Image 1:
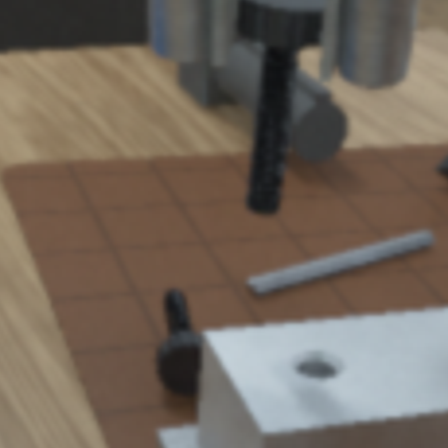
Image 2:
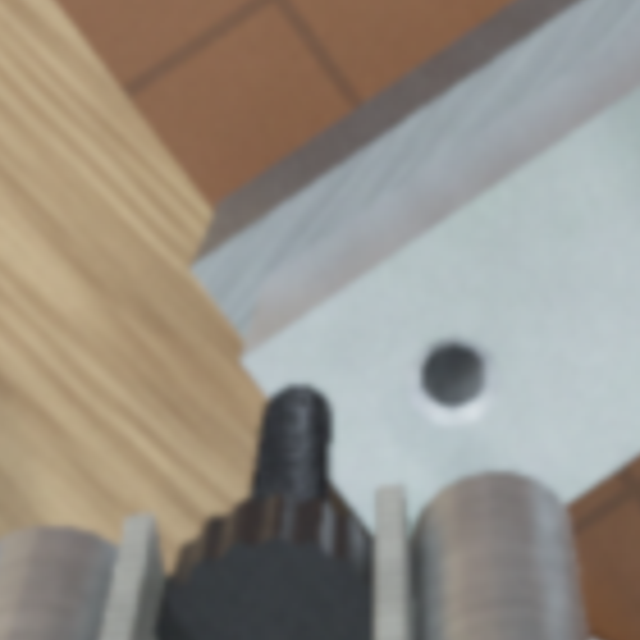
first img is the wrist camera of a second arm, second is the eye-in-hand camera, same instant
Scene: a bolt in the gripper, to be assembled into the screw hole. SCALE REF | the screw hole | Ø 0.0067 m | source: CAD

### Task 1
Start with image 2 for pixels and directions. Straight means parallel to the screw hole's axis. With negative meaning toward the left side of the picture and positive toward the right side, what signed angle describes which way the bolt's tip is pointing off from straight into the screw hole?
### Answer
-2°
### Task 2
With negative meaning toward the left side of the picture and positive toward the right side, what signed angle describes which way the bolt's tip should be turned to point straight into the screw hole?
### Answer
+2°
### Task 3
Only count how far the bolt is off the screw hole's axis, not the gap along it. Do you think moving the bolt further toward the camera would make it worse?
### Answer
Yes
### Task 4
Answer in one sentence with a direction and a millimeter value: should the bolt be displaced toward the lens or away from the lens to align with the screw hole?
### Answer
It should be displaced 5.9 mm away from the lens.
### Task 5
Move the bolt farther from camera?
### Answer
Yes
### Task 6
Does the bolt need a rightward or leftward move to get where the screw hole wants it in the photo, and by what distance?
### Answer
Rightward, 13.6 mm
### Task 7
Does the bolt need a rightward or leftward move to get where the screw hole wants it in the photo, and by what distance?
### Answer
Rightward, 13.6 mm
